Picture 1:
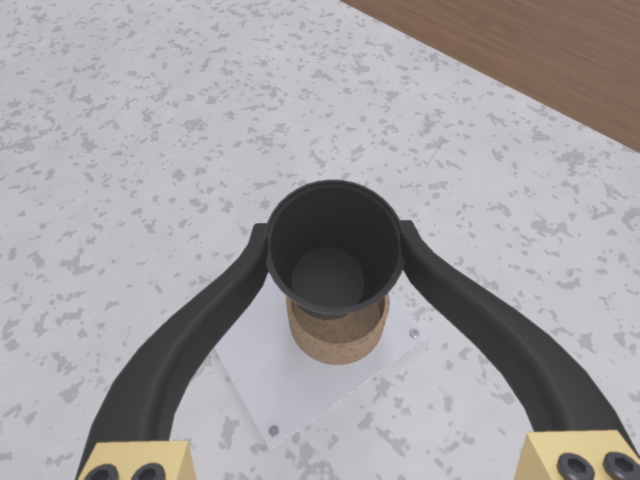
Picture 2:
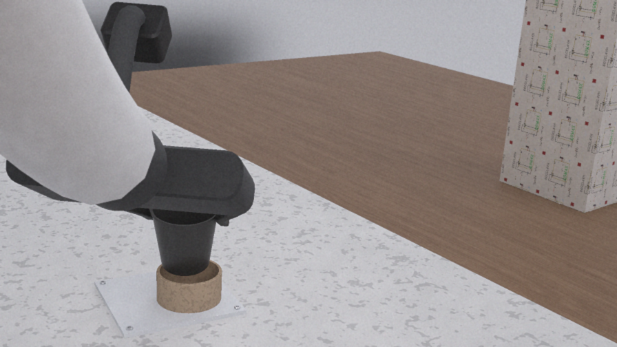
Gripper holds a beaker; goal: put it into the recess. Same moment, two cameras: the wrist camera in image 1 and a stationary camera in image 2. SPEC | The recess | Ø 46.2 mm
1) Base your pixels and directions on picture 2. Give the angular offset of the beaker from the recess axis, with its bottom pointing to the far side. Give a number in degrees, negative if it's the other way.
+12

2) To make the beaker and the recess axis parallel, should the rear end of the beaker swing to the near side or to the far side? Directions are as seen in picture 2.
Far side

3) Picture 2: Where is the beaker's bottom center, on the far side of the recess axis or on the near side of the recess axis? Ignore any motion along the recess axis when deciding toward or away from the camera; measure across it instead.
Far side

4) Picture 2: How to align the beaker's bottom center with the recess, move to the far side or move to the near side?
Near side

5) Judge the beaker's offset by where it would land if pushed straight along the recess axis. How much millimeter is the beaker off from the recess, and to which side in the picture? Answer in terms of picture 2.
3.1 mm to the left

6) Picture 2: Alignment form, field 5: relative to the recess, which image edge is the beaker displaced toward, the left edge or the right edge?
Left edge

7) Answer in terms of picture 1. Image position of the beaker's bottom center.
[327, 281]

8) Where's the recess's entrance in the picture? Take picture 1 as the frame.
[337, 298]

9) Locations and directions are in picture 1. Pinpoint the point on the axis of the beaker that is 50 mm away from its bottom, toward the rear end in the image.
[334, 245]

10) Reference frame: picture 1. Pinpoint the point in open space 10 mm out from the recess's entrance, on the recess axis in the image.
[338, 288]

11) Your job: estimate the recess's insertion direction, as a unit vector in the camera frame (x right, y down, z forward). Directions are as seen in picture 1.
[0.01, 0.56, 0.83]

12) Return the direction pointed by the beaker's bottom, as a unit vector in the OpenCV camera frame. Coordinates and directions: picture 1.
[-0.03, 0.37, 0.93]

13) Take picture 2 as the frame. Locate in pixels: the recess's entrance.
[189, 270]

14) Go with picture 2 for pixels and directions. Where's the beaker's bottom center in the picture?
[185, 261]

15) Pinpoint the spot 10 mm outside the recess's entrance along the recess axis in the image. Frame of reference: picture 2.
[189, 258]

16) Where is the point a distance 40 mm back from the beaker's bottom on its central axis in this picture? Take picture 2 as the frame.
[185, 219]

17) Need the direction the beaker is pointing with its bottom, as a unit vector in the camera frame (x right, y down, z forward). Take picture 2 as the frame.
[-0.08, 0.85, 0.52]

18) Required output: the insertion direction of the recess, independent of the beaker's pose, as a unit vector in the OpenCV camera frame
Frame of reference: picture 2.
[-0.06, 0.94, 0.32]

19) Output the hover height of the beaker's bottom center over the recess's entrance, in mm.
4.1 mm

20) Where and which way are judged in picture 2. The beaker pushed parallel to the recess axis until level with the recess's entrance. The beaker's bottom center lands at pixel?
[185, 265]

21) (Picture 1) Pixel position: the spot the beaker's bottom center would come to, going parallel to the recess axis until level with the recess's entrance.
[327, 285]

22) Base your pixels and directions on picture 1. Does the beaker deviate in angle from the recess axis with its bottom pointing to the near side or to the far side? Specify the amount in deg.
Far side, 12 deg
